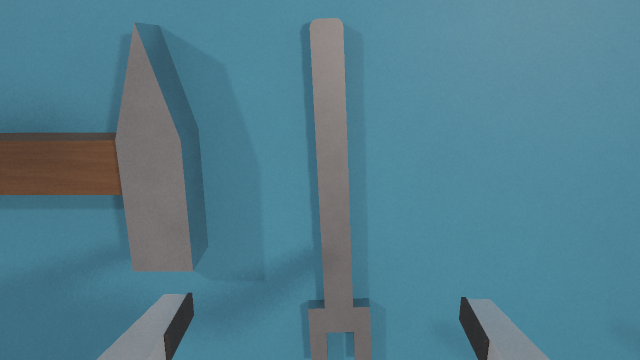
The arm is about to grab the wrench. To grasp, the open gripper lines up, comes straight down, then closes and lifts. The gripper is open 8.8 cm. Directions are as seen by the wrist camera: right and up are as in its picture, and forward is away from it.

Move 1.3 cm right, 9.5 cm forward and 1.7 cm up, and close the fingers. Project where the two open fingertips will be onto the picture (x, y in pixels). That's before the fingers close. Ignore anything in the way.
[266, 224] and [429, 226]

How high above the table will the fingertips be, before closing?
0.3 cm

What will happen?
It's held firmly, and lifts cleanly.

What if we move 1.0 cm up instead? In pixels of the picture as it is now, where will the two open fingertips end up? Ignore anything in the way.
[193, 274] and [459, 278]
